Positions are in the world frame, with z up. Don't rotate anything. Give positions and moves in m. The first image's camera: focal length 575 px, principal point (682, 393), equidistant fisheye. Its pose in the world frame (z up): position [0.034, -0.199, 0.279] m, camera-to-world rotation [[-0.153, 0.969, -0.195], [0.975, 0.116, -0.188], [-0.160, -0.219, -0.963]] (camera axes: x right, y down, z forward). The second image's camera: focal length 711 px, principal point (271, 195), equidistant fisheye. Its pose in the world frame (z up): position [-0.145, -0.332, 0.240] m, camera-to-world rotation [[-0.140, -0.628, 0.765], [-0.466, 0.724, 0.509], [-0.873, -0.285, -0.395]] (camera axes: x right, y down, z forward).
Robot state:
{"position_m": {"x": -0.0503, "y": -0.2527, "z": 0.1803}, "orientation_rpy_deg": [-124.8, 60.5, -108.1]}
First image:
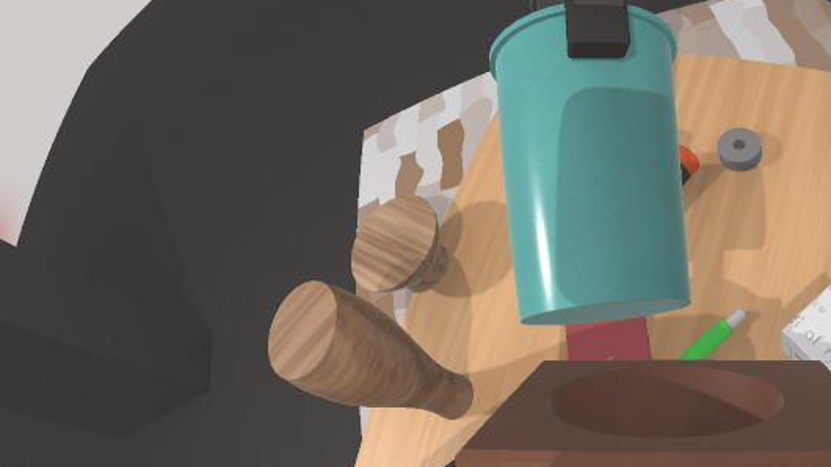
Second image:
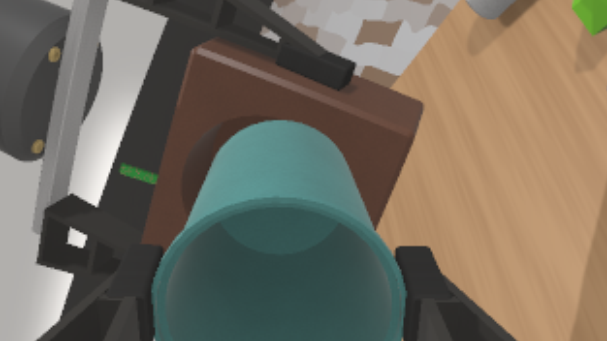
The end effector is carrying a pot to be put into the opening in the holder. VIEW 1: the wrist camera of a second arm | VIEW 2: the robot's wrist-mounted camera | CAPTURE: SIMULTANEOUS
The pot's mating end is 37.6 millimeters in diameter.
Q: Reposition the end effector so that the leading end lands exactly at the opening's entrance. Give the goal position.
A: {"x": -0.0348, "y": -0.2376, "z": 0.1753}
